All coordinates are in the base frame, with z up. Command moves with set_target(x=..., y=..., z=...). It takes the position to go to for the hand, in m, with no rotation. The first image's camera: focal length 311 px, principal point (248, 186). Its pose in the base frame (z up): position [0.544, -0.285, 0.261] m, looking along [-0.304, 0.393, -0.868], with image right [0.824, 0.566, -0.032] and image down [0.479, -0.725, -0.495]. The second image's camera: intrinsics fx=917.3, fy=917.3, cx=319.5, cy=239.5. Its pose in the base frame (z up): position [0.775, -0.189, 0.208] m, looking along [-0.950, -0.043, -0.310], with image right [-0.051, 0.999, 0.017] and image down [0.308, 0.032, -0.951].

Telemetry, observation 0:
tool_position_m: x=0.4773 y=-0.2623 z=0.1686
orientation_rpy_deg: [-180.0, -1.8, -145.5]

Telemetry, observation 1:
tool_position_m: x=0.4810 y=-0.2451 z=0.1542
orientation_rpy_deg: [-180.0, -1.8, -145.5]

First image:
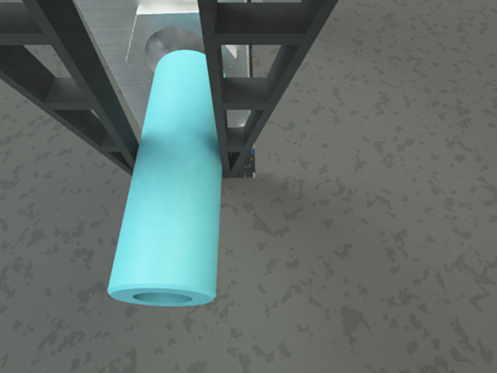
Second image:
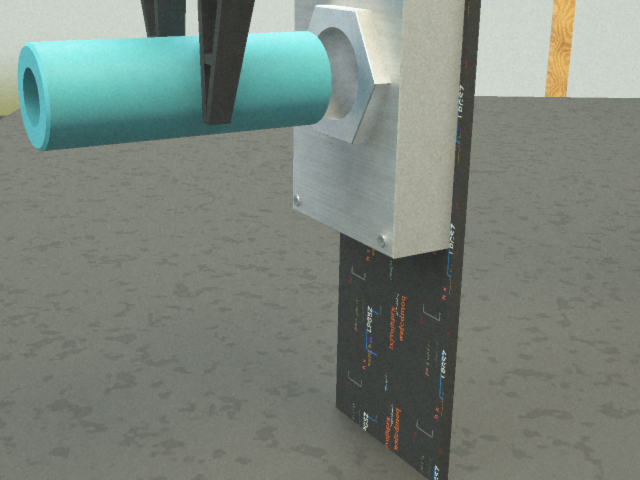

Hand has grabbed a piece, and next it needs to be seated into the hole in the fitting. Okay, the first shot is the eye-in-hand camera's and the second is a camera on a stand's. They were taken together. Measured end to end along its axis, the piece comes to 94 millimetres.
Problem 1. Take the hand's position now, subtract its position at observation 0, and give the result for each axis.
x=0.0037 y=0.0172 z=-0.0144
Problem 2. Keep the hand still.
set_target(x=0.4810, y=-0.2451, z=0.1542)
